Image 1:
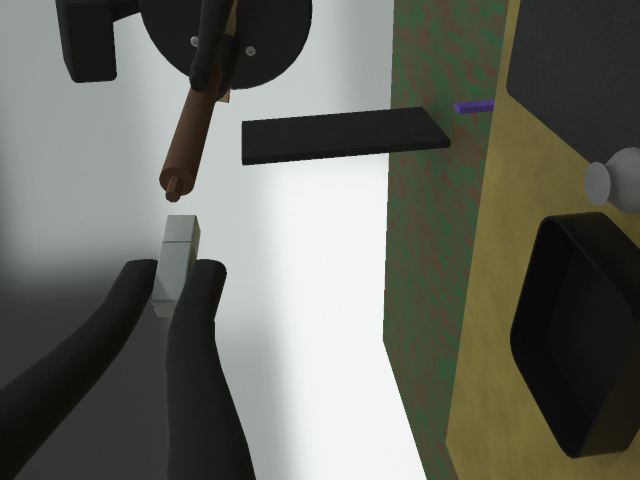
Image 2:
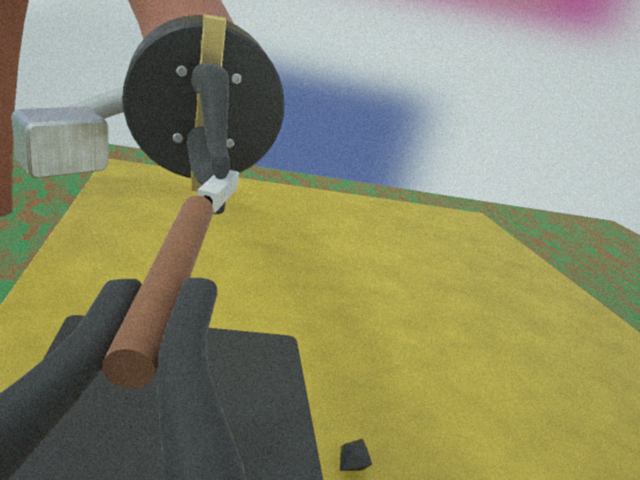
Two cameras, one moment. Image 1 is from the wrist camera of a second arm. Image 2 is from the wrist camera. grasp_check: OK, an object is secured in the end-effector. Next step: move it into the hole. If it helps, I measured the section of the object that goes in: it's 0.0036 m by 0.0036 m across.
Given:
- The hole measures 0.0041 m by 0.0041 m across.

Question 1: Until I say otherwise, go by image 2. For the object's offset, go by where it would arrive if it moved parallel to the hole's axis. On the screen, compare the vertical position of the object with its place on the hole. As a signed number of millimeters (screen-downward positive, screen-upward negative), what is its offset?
-4.4 mm
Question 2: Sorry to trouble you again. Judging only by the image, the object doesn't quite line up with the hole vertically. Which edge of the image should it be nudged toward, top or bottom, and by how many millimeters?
Bottom, 4.4 mm
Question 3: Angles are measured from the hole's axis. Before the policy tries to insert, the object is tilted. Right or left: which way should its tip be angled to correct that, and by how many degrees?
Right, 11 degrees
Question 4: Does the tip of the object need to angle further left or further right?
Further right
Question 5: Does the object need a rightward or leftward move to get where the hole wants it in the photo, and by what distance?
Leftward, 2.8 mm
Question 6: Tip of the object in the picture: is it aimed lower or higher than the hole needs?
higher
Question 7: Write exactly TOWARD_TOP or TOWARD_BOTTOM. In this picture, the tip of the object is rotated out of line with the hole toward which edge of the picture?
TOWARD_TOP
